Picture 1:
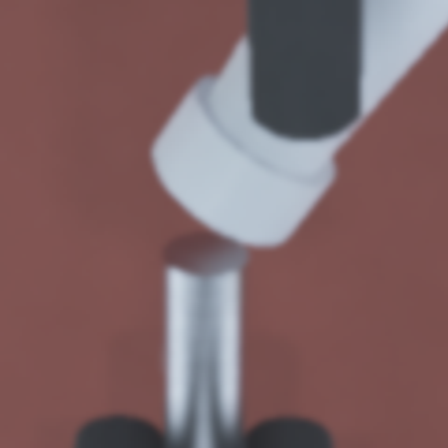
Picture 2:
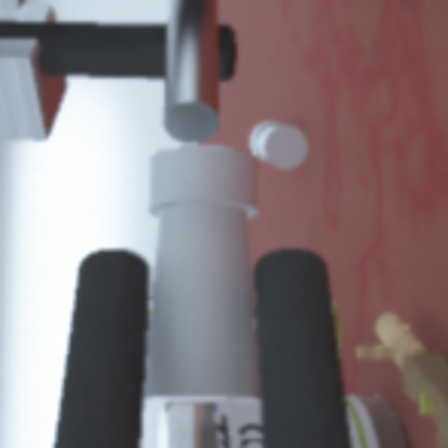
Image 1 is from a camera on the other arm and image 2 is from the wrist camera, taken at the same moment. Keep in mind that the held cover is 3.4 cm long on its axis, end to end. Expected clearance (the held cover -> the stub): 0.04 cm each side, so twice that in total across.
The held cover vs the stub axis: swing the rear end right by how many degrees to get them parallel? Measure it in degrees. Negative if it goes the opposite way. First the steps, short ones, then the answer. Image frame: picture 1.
Leading end at x=221, y=189
10 mm back along its center line: x=275, y=115
If it were straight, that would be at x=222, y=99
The difference has a component of 53.1 px right
At about 10.22 px/mm, that's 53.1 / 10.22 = 5.2 mm
Its rear end leans asin(5.2 / 10) = 31° that way, so its leading end points left
So: -31
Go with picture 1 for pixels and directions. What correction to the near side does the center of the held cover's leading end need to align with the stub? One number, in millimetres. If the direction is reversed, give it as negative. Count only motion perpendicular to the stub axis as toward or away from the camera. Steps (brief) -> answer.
Picture 1: leading end at x=221, y=189, stub at x=205, y=253
Picture 2: leading end at x=203, y=158, stub at x=191, y=123
Let g be the gap along the axis, d the offset away from picture 1's camera, and s the offset to the right in picture 1
s ≈ 1.5 mm
In picture 1 it looks 6.5 mm out along the axis: 0.85 g + 0.53 d = 6.5
In picture 2 it looks 1.9 mm across the axis (right is positive): 1.0 d + 0.07 s = 1.9
Solving: g = 6.5 mm, d = 1.8 mm
So: 1.8
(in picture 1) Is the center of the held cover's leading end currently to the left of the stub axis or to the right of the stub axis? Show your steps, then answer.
Leading end at x=221, y=189, stub at x=205, y=253
Gap along the axis ≈ 6.5 mm
Pushed straight on, it lands at x=220, y=244
Its miss has a component of 15.0 px right
Scale that way ≈ 9.72 px/mm
Offset = 15.0 / 9.72 = 1.5 mm
So: Right
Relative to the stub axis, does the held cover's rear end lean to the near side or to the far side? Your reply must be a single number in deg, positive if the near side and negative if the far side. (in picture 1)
2
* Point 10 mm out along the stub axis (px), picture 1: x=206, y=167
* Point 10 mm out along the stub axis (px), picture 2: x=190, y=167
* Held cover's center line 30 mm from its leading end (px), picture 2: x=201, y=366
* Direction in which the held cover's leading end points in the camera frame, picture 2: [0.01, -0.92, 0.38]
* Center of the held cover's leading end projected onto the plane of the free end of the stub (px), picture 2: x=203, y=129
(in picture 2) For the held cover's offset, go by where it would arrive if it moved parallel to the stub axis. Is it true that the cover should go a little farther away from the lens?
No
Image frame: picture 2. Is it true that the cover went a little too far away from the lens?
Yes
